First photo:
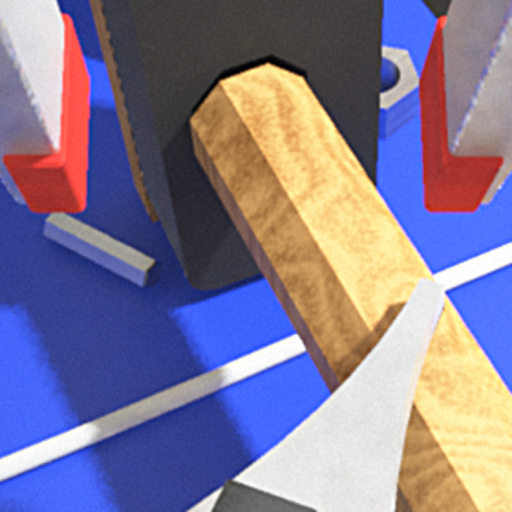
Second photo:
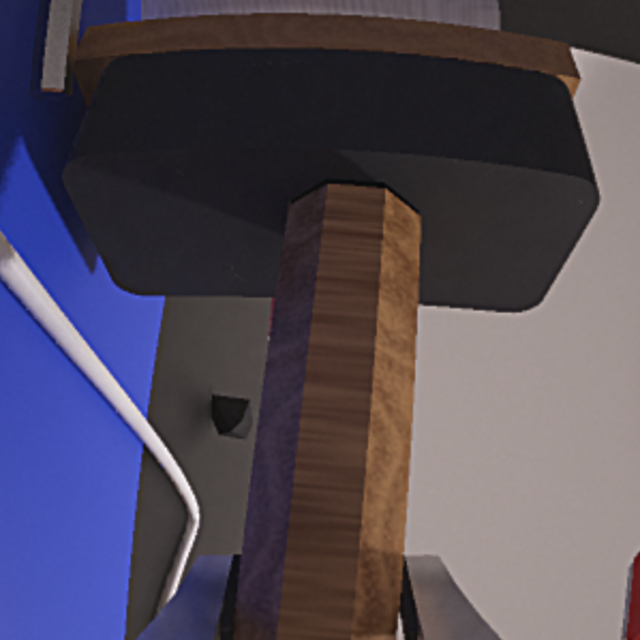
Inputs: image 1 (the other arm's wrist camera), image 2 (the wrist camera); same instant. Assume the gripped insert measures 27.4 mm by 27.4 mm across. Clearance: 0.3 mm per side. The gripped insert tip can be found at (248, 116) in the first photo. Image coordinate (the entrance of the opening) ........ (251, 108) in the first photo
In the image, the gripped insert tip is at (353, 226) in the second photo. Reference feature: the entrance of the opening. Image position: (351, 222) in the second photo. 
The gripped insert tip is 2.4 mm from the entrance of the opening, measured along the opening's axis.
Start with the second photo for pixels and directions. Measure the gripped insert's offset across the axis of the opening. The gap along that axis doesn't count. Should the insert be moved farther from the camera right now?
Yes
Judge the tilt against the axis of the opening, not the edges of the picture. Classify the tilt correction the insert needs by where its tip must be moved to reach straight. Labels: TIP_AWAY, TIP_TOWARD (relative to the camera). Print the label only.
TIP_AWAY
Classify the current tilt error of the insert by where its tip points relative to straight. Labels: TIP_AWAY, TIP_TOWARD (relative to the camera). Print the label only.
TIP_TOWARD
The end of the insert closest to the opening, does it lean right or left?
It leans right.
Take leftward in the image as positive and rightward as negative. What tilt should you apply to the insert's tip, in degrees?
3°
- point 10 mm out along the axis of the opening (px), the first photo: (268, 137)
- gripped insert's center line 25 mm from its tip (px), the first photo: (296, 194)
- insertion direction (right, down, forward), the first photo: [-0.39, -0.77, 0.51]
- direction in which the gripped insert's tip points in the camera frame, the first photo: [-0.43, -0.78, 0.46]
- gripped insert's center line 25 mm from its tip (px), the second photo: (344, 326)
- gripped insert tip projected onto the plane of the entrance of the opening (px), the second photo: (353, 217)
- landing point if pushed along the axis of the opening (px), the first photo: (244, 109)
